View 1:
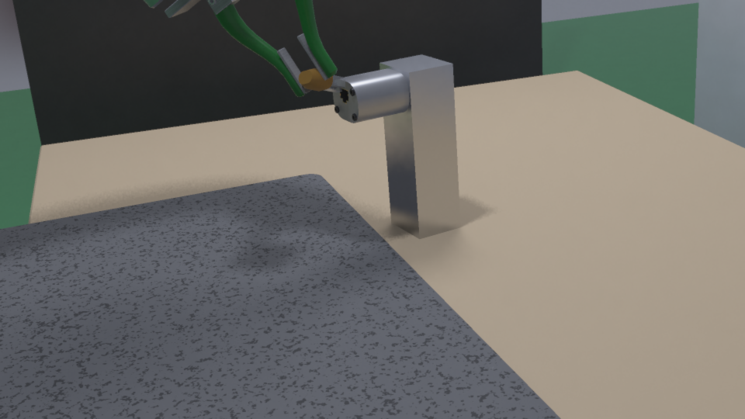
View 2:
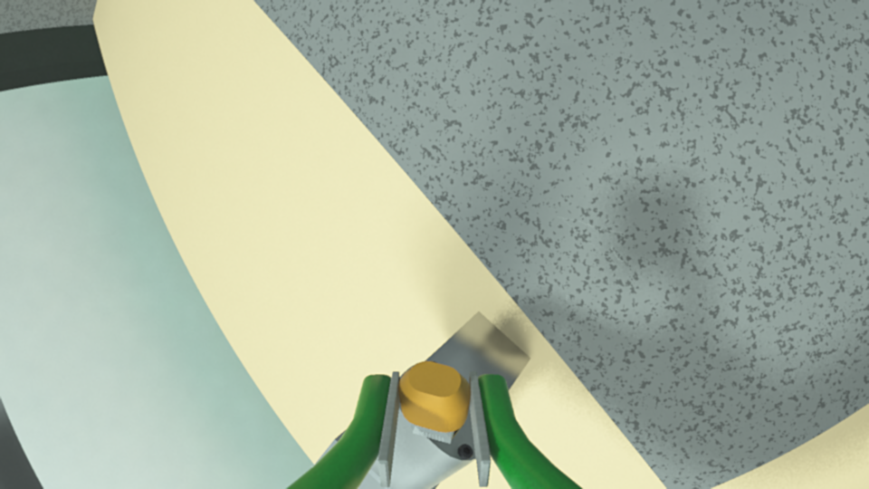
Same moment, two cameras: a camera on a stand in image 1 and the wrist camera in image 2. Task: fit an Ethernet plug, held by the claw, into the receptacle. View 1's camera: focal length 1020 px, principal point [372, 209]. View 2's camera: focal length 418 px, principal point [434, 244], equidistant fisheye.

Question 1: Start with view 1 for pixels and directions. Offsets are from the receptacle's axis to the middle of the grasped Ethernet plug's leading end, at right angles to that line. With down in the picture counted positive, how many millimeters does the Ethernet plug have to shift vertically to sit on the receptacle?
7 mm

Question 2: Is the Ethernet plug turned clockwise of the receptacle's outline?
No.

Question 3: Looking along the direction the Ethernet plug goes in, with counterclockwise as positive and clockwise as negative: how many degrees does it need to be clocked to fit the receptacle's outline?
-20°

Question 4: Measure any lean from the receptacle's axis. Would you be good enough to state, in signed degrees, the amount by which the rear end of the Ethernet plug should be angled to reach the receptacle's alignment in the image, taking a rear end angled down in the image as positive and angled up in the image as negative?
+15°

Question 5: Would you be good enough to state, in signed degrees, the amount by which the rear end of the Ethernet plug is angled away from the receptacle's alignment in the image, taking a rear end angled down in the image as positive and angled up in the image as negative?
-15°

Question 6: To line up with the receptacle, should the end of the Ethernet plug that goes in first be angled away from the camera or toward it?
toward

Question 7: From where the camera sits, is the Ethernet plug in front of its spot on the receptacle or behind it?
in front
